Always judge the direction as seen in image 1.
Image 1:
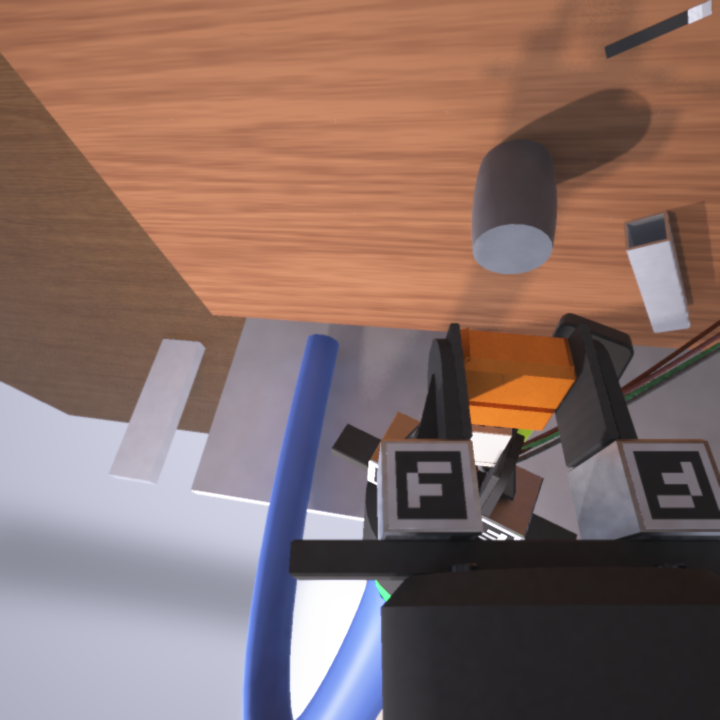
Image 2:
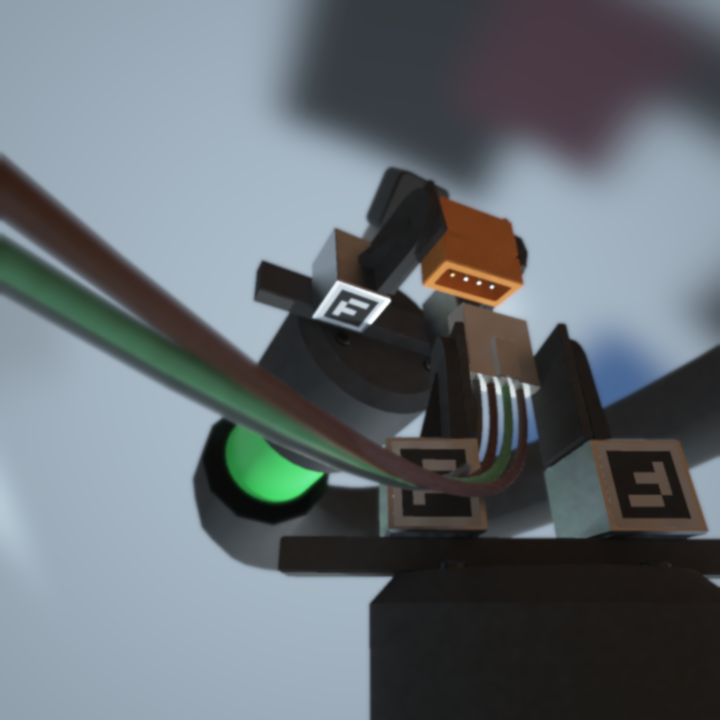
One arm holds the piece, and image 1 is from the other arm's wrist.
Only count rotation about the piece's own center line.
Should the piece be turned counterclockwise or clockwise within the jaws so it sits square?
clockwise
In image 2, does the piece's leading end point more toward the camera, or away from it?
away
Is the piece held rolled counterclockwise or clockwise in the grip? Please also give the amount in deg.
counterclockwise, 22 degrees
